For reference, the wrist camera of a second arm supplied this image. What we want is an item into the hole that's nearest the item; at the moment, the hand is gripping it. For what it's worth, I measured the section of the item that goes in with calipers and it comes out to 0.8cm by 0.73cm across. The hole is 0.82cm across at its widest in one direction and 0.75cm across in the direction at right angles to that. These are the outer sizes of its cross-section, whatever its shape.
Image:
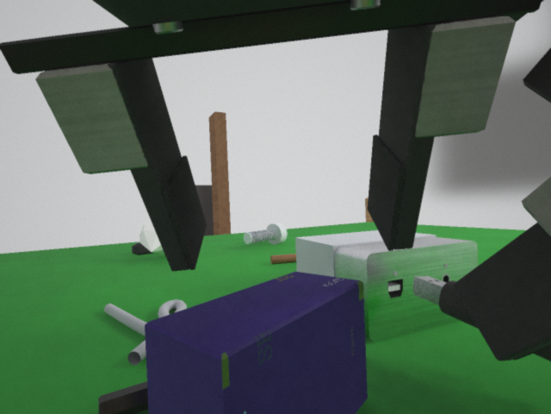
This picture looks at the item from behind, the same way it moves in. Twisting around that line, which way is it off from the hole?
Clockwise.

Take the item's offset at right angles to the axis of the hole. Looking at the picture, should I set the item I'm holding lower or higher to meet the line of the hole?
lower

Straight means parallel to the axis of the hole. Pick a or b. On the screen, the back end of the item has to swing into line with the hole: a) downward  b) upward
b

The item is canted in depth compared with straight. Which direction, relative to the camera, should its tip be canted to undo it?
Away from the camera
